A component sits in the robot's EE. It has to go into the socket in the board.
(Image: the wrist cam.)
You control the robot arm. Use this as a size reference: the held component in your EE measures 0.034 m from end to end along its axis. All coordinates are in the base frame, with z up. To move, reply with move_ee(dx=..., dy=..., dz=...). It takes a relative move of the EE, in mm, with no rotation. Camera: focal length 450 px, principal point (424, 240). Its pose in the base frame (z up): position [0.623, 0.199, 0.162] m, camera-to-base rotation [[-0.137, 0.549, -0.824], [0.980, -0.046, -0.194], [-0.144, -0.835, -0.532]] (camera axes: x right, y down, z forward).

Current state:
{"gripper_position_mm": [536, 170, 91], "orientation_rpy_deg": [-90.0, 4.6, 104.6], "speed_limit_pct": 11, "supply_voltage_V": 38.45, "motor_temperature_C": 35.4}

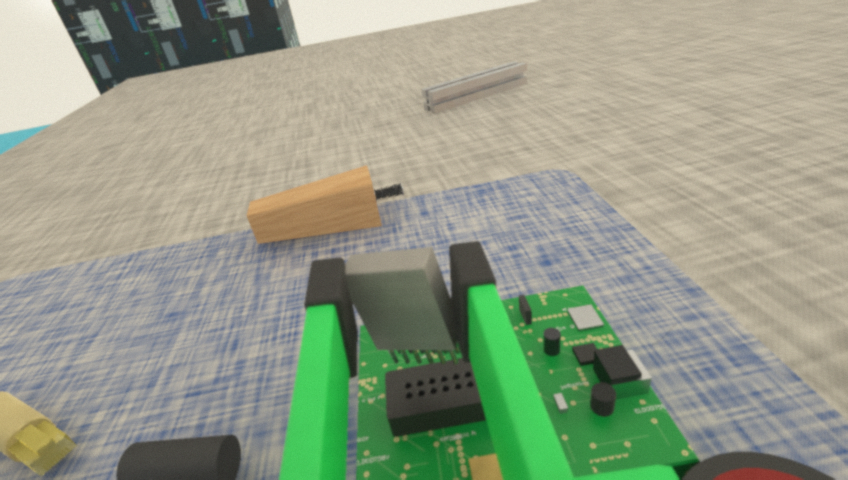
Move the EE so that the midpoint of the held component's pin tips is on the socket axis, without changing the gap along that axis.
move_ee(dx=1, dy=2, dz=0)
